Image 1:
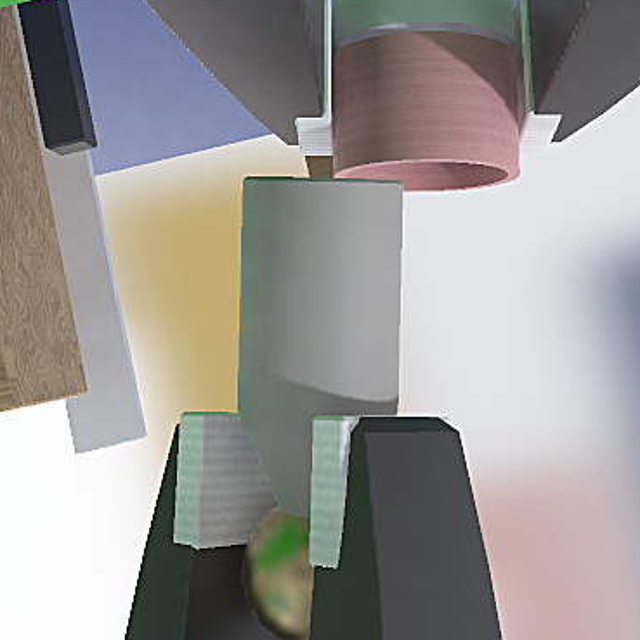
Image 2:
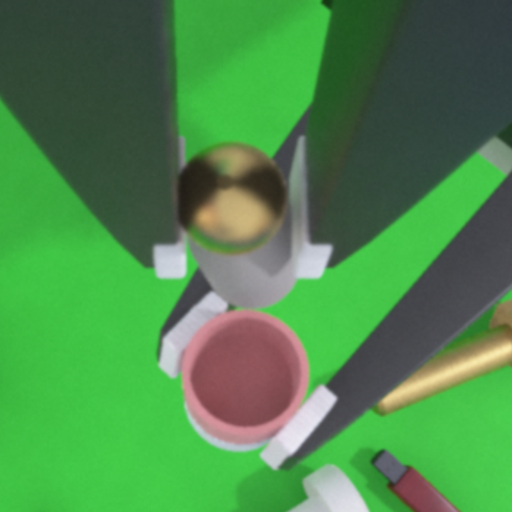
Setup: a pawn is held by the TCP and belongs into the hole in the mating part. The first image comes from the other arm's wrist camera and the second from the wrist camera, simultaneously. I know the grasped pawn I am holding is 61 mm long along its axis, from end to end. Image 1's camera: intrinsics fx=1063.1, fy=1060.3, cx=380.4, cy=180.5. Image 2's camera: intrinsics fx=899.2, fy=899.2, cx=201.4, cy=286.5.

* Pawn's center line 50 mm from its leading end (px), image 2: (231, 201)
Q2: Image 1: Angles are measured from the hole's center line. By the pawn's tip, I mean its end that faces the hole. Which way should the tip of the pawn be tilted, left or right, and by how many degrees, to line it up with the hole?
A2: Left, 1.9 degrees
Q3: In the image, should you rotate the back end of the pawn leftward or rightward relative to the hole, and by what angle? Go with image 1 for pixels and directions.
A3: Rightward, 1.9°
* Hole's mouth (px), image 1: (426, 177)
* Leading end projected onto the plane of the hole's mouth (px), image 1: (323, 153)
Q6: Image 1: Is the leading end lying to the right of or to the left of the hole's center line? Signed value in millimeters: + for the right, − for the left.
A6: -14.4
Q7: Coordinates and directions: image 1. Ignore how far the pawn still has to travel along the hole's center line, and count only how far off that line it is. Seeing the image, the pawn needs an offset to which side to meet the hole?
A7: The right
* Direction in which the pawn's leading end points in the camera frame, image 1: [0.02, -1.00, 0.01]
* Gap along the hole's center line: 3.4 mm
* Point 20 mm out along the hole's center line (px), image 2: (250, 352)
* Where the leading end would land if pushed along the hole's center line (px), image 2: (252, 267)
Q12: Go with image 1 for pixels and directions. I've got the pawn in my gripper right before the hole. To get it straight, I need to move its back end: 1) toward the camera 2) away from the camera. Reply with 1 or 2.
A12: 1
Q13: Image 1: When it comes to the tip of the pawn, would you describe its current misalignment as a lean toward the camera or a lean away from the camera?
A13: Toward
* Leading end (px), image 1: (323, 178)
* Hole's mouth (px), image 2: (245, 371)
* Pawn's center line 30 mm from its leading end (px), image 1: (318, 406)
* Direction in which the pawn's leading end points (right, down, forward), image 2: [0.13, 0.18, 0.98]
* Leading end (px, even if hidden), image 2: (252, 262)
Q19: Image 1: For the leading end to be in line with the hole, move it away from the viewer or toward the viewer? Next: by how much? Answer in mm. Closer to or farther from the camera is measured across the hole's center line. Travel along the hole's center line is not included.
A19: Away, 19.0 mm
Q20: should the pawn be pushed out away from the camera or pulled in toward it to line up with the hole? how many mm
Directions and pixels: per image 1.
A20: pushed out away from the camera, 19.0 mm
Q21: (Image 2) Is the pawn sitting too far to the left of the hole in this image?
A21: No
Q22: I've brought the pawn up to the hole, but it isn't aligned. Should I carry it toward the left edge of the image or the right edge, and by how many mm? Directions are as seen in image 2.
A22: The left edge, 1.8 mm
